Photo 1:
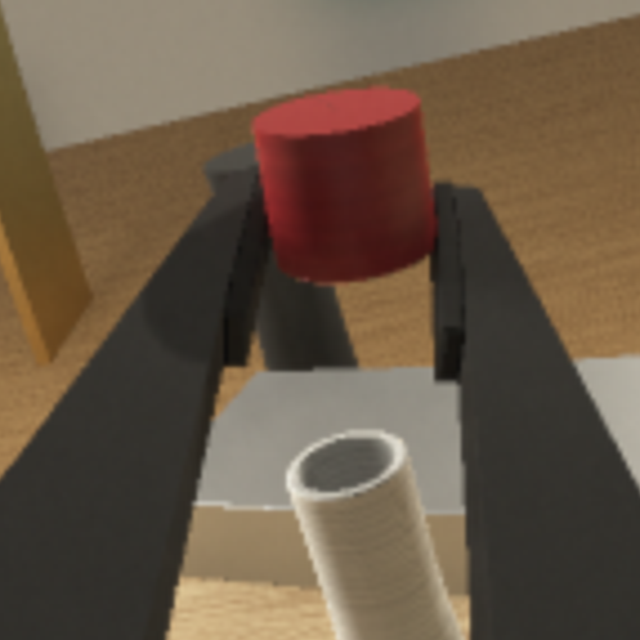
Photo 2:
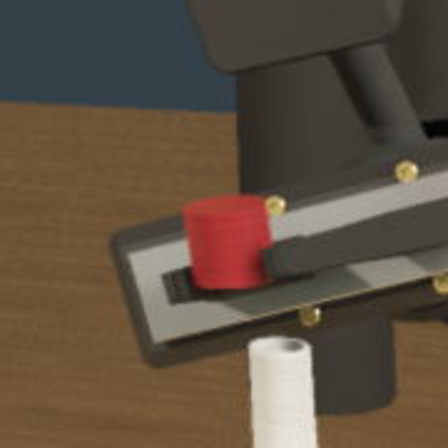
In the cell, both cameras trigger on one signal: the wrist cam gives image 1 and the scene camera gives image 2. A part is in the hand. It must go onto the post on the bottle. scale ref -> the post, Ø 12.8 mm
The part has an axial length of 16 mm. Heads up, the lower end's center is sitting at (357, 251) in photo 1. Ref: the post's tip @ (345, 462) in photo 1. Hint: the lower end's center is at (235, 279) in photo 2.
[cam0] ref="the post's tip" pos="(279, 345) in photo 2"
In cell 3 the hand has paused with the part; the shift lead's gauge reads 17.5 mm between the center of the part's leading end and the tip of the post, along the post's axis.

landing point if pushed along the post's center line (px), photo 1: (394, 390)
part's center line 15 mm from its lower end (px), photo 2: (224, 208)
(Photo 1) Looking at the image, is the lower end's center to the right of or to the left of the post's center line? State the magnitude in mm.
right, 7.1 mm
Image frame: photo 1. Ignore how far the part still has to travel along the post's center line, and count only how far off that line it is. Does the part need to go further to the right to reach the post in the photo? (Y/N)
N
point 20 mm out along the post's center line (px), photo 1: (295, 290)
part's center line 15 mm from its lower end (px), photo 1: (337, 118)
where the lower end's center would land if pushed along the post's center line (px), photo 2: (240, 361)
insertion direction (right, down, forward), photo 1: [0.24, 0.94, 0.23]
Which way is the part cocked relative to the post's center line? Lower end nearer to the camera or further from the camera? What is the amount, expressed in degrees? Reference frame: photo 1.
further, 1.1°
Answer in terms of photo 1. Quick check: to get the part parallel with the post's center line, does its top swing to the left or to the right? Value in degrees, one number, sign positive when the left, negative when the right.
5.7
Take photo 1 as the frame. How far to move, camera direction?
12.7 mm toward the camera.
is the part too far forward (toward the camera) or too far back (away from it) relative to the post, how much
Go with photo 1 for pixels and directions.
too far back, 12.7 mm
